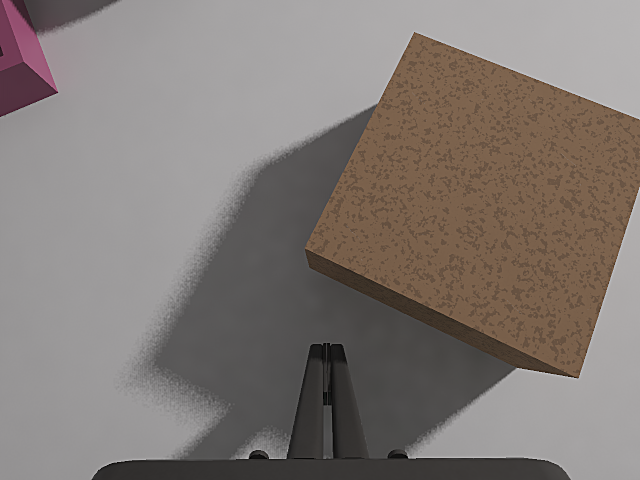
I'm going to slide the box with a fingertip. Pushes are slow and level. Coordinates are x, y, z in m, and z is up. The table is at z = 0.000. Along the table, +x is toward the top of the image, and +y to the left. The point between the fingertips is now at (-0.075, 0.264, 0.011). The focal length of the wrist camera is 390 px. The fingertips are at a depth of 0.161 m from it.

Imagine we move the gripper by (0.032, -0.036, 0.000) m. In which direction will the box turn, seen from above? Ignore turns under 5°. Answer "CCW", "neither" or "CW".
neither

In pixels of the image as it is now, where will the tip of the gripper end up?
(410, 272)

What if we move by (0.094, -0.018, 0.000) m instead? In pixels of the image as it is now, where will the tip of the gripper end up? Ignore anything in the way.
(365, 139)

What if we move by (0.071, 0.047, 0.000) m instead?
(224, 188)
